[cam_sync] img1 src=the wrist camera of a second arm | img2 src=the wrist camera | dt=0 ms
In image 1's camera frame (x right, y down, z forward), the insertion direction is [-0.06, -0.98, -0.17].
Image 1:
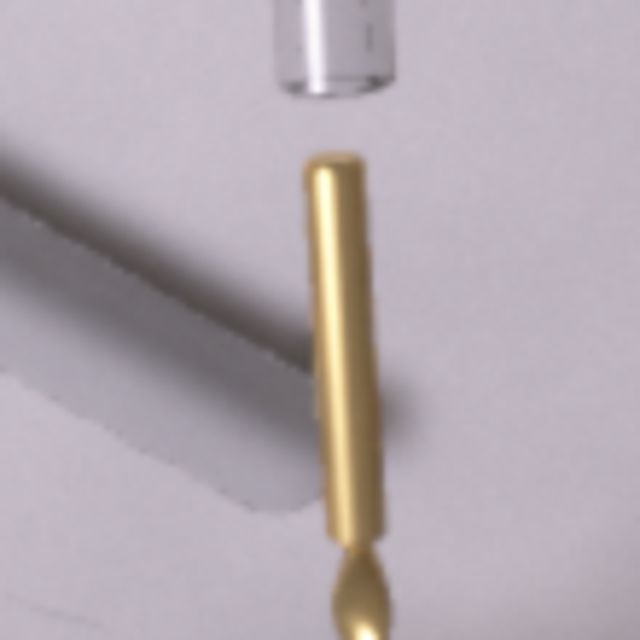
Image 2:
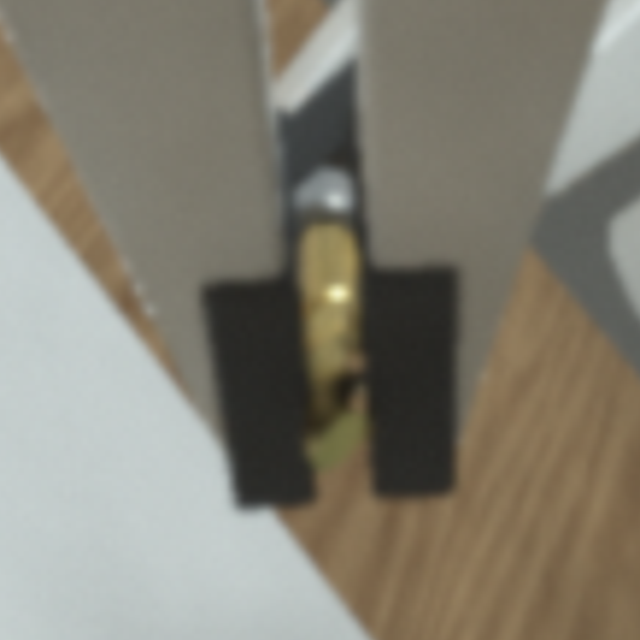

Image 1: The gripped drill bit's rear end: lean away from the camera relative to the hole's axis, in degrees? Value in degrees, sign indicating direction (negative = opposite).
0

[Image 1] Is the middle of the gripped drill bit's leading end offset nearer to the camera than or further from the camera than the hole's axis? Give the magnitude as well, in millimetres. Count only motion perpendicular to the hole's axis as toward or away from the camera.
Nearer, 0.4 mm

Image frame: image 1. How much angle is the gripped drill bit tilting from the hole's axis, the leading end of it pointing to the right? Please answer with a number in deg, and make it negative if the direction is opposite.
0

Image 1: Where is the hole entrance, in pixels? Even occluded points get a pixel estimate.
(337, 86)

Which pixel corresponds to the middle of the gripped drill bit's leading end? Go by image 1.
(333, 157)

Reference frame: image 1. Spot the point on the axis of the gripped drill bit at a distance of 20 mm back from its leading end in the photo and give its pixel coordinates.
(351, 449)

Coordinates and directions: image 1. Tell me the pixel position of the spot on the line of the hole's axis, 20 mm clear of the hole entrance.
(354, 380)

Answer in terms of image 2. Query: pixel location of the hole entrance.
(326, 245)

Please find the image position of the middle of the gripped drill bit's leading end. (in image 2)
(327, 248)

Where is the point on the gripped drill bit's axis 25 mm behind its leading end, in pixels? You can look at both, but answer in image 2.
(331, 315)

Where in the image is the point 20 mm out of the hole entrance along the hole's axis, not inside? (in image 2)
(329, 295)

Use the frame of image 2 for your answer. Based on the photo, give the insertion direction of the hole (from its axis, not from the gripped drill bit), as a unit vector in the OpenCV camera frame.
[-0.03, -0.30, 0.95]

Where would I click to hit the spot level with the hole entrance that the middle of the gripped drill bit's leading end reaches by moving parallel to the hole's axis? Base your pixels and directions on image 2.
(326, 237)

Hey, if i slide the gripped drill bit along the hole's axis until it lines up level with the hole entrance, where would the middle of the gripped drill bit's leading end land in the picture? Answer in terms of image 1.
(329, 87)

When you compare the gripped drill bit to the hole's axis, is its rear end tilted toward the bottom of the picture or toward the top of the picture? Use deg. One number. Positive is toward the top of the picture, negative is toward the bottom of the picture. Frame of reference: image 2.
0

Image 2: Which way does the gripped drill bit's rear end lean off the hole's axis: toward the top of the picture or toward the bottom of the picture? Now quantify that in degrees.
0 deg
